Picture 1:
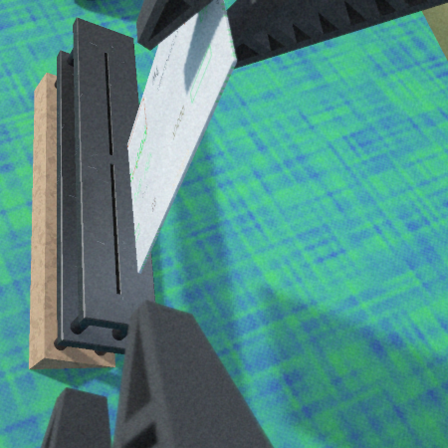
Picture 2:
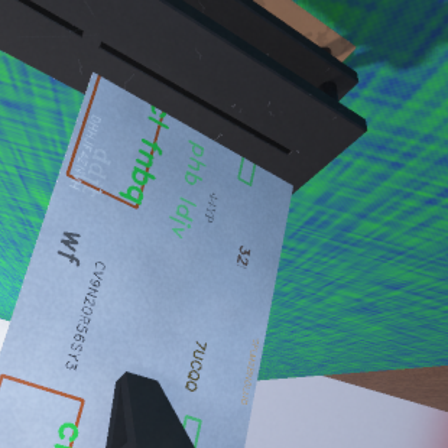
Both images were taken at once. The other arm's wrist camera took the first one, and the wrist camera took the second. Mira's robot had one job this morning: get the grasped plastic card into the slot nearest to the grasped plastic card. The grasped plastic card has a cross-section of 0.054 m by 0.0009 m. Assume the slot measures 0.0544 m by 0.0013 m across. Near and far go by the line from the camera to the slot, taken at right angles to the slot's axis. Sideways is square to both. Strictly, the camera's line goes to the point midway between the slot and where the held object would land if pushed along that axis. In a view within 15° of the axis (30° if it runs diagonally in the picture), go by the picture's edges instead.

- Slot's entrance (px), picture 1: (115, 225)
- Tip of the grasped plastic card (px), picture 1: (133, 205)
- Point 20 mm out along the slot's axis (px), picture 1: (141, 193)
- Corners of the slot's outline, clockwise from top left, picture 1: (110, 166), (113, 166), (120, 291), (117, 290)
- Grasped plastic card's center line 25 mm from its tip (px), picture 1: (151, 156)
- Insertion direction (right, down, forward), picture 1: [-0.44, 0.44, 0.78]
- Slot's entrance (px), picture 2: (203, 103)
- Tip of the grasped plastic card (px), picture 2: (200, 134)
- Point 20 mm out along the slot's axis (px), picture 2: (199, 161)
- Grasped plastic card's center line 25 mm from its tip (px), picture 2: (176, 231)
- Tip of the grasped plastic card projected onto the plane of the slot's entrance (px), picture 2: (203, 99)
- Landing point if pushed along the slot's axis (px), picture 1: (117, 224)
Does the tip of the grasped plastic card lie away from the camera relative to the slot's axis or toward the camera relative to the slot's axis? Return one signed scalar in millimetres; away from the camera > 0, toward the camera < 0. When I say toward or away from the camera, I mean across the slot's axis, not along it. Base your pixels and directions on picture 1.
1.1
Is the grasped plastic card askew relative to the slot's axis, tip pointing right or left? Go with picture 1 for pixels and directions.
Right
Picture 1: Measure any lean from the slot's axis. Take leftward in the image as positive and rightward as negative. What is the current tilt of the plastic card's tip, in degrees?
-13°
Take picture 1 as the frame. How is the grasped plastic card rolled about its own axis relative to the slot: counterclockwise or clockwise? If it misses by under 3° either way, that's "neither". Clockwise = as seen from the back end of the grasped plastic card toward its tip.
neither
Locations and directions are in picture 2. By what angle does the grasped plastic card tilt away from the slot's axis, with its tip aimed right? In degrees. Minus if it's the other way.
9
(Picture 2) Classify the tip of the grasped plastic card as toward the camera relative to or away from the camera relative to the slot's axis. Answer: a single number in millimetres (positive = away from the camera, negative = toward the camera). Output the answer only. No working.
-1.2
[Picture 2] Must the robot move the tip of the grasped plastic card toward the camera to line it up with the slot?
No
